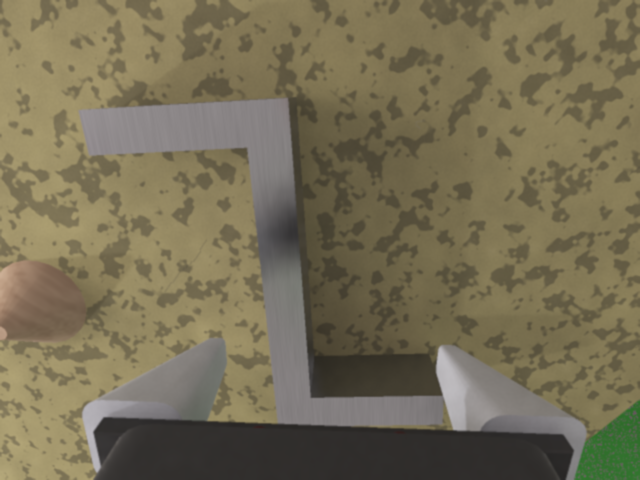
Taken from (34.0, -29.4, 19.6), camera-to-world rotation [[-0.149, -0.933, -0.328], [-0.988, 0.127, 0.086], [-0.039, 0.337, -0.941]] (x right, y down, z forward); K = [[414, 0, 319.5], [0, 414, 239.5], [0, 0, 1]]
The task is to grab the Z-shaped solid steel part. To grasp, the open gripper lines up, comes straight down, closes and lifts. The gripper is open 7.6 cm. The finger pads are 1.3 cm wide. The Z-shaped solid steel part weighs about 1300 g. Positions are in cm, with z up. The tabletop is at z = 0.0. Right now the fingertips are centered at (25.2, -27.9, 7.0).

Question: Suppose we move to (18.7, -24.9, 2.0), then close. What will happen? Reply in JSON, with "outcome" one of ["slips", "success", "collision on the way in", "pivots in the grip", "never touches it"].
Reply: {"outcome": "collision on the way in"}
